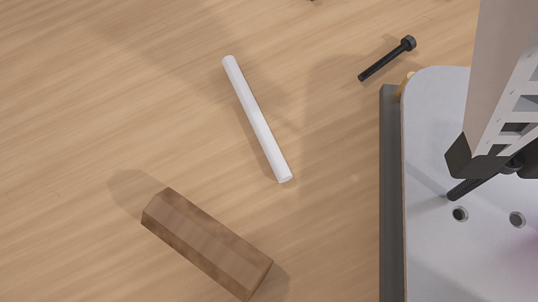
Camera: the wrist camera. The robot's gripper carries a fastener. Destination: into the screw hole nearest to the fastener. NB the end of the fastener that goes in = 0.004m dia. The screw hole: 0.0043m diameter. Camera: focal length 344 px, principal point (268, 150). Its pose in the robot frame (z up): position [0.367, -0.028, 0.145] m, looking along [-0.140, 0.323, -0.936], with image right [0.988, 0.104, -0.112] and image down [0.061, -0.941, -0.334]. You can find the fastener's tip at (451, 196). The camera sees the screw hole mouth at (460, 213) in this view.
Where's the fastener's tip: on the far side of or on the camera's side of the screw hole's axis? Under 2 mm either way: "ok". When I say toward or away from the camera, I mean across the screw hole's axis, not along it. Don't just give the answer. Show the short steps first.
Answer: Leading end at (451, 196), screw hole at (460, 213)
Gap along the axis ≈ 1.6 mm
Pushed straight in, it lands at (449, 197)
Its miss has a component of 2.2 px towards the camera
Scale that way ≈ 2.67 px/mm
Offset = 2.2 / 2.67 = 0.8 mm
Answer: ok
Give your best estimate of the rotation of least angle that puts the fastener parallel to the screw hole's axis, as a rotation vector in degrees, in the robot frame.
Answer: [7, 1, -1]
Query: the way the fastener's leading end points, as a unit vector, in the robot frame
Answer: [-0.10, -0.12, -0.99]
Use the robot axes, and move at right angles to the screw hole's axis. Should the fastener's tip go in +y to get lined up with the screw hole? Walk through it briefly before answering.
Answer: Move down in the image ≈ 6.5 mm, along [0.40, -0.91, -0.04]
Move away from the camera ≈ 0.8 mm, along [0.91, 0.41, -0.10]
y: 6.5 × -0.91 + 0.8 × 0.41 = -5.6 mm
Answer: No
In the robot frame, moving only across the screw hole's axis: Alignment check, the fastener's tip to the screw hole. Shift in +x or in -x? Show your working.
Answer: Move down in the image ≈ 6.5 mm, along [0.40, -0.91, -0.04]
Move away from the camera ≈ 0.8 mm, along [0.91, 0.41, -0.10]
x: 6.5 × 0.4 + 0.8 × 0.91 = 3.3 mm
Answer: +x
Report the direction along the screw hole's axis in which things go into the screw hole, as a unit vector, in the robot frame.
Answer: [-0.11, 0.00, -0.99]
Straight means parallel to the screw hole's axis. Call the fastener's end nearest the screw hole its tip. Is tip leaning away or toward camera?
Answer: toward
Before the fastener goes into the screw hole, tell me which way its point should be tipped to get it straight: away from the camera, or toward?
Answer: Away
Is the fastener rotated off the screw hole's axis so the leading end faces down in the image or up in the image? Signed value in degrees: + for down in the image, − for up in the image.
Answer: 7
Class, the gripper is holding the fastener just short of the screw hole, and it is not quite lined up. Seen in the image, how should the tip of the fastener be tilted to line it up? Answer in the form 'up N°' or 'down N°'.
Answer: up 7°
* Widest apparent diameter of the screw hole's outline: 13 px
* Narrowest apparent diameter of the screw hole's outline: 11 px
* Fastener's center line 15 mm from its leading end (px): (474, 181)
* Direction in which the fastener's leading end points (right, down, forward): [0.00, 0.44, 0.90]
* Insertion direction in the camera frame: [0.00, 0.33, 0.95]
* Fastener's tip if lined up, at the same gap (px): (462, 213)
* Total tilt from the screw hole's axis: 7°
